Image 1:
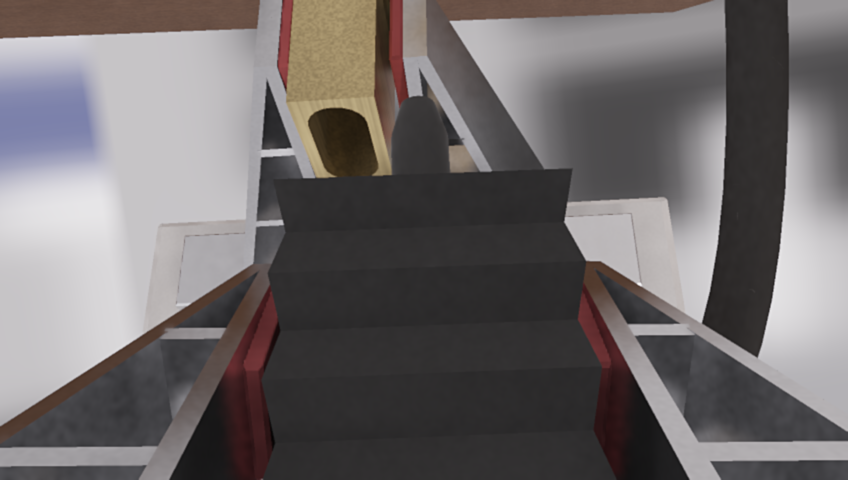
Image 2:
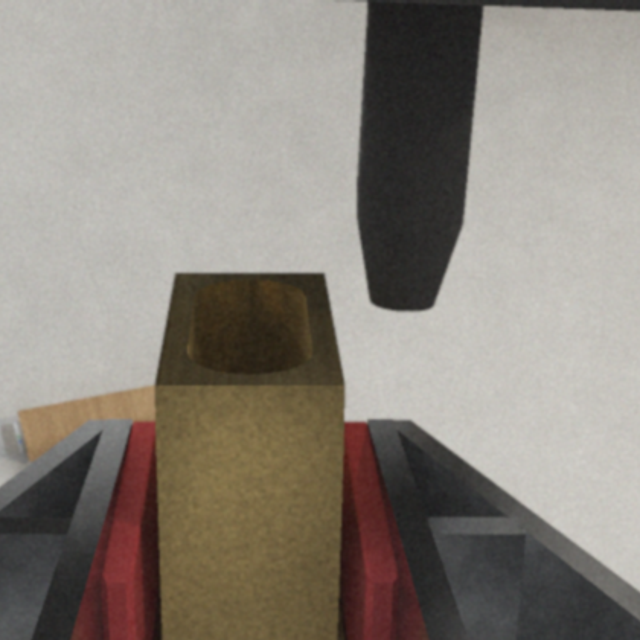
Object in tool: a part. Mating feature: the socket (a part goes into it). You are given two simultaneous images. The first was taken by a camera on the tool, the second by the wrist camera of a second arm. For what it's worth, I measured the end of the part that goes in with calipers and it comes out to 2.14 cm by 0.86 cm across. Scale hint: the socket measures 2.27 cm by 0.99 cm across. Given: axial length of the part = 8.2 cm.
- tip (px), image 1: [418, 122]
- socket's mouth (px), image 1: [344, 146]
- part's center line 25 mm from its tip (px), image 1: [424, 260]
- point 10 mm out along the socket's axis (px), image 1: [342, 197]
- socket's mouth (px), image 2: [249, 322]
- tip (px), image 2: [400, 287]
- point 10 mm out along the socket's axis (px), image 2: [249, 205]
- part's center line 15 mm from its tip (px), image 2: [413, 116]
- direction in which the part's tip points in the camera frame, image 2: [-0.03, 0.94, 0.35]
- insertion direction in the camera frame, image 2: [0.00, 0.93, 0.38]
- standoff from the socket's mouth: 0.7 mm
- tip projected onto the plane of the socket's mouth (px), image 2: [399, 295]
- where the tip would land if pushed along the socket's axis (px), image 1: [418, 118]
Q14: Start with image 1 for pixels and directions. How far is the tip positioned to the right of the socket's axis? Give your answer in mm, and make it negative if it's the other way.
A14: 12.2
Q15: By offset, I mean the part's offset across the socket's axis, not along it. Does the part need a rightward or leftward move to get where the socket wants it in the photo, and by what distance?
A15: Leftward, 12.2 mm
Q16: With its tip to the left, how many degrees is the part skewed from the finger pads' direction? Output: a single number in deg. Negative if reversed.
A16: 1.9
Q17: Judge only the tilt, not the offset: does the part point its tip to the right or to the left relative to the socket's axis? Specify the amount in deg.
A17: left, 1.5°
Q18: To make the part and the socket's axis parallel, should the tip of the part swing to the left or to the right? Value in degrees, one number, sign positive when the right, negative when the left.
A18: 1.5
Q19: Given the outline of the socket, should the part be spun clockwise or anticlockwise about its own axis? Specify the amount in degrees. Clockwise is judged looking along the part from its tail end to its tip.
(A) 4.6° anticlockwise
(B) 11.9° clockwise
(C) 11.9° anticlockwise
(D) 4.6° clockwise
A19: A
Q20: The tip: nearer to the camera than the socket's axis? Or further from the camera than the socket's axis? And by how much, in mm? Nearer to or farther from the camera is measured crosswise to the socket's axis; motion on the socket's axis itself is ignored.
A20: nearer, 8.7 mm
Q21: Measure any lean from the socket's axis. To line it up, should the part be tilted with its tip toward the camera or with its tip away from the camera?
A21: Tilt it 1.8° with its tip toward the camera.
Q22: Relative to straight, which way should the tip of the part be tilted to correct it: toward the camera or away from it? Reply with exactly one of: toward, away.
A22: toward
